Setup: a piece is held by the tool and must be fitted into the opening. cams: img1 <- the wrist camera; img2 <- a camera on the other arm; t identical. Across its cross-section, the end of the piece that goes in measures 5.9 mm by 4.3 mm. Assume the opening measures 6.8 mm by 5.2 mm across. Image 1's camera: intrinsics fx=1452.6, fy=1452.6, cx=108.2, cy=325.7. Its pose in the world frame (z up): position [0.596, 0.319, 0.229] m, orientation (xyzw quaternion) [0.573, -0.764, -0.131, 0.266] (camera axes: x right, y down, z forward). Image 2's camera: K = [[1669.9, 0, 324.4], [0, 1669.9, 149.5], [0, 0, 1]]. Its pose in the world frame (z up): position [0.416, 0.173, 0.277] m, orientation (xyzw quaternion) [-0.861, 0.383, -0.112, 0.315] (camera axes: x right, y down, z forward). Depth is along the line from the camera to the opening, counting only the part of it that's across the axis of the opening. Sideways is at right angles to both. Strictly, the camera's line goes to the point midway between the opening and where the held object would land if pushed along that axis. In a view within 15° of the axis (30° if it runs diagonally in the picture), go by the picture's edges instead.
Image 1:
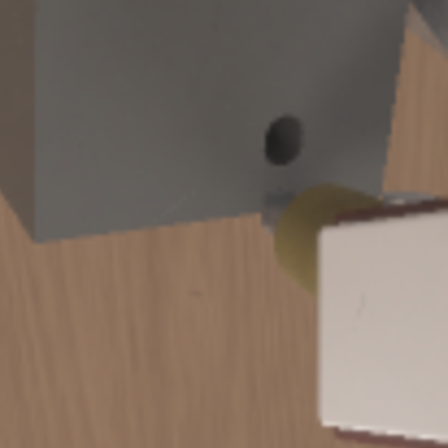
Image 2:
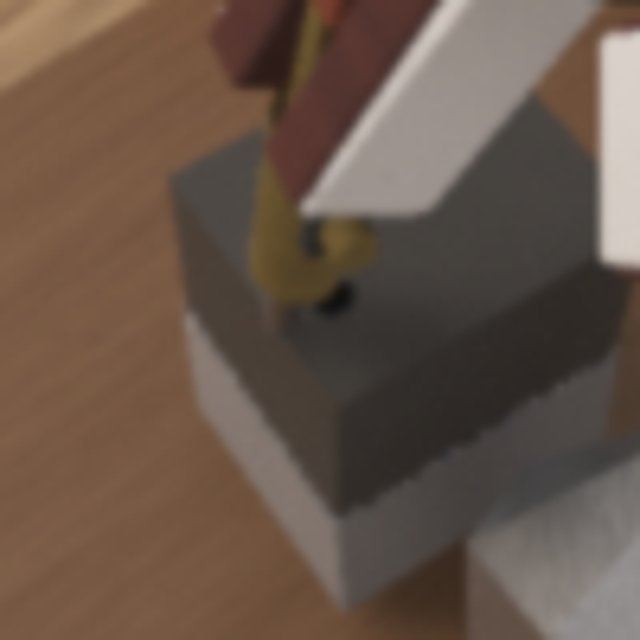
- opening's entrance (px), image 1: [283, 141]
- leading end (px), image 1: [276, 210]
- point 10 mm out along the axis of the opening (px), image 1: [320, 174]
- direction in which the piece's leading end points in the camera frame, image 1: [-0.33, -0.31, 0.89]
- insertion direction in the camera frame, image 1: [-0.33, -0.49, 0.80]
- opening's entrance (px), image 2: [335, 297]
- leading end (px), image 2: [280, 321]
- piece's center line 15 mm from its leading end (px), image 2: [296, 257]
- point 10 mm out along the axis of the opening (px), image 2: [335, 261]
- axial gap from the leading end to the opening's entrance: 0.9 mm
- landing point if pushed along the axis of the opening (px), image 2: [281, 324]
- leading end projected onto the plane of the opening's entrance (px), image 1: [273, 207]
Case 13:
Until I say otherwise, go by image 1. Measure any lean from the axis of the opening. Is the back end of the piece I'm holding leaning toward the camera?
Yes.
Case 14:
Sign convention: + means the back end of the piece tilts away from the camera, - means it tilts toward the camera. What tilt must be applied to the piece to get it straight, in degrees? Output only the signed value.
+8
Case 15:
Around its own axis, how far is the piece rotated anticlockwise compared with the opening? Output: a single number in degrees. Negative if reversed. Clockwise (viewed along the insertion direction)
-10
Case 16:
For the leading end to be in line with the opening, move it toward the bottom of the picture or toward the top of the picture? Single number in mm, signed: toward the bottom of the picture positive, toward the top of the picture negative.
-6.8
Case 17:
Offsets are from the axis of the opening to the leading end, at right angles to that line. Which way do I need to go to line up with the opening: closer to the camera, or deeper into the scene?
Closer to the camera.
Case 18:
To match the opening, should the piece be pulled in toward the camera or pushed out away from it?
Pulled in
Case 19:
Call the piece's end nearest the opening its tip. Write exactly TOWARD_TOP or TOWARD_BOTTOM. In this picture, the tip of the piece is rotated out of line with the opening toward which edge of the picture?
TOWARD_BOTTOM
